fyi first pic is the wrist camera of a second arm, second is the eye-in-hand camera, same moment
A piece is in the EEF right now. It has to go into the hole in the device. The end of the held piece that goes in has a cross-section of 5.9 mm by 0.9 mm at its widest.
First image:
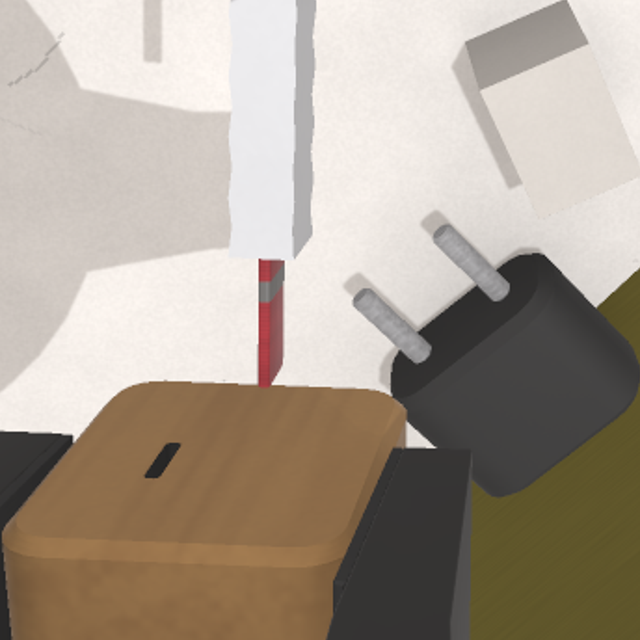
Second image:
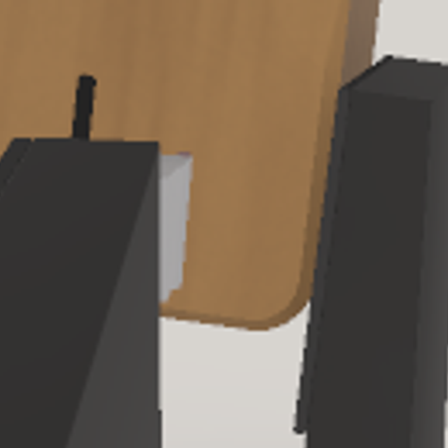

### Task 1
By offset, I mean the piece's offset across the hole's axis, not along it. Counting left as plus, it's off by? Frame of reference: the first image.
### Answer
-9 mm
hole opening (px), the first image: (162, 460)
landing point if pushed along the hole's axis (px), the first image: (274, 476)
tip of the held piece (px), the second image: (182, 194)

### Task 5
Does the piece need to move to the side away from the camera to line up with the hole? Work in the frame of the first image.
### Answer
Yes

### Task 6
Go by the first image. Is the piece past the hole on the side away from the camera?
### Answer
No
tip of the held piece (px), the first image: (270, 375)

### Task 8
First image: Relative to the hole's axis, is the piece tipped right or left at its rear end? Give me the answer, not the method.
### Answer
right

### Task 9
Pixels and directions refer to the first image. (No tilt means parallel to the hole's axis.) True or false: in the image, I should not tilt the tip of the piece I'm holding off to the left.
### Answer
True

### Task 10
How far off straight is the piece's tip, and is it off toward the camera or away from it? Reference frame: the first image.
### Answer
4°, toward the camera

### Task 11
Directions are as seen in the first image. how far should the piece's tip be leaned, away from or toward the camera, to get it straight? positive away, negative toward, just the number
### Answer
+4°
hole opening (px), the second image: (82, 118)
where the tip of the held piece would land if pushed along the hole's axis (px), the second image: (211, 164)
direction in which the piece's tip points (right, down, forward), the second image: [0.04, 0.02, 1.00]
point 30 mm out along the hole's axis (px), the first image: (140, 100)
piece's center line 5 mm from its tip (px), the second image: (167, 205)
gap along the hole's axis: 9 mm

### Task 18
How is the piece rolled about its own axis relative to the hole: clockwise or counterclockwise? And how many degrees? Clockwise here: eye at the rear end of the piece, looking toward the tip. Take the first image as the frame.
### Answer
3° counterclockwise
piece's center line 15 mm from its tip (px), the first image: (272, 188)

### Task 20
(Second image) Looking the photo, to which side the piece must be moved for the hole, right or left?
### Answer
Left

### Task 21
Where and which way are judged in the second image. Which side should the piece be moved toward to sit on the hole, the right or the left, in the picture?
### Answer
left
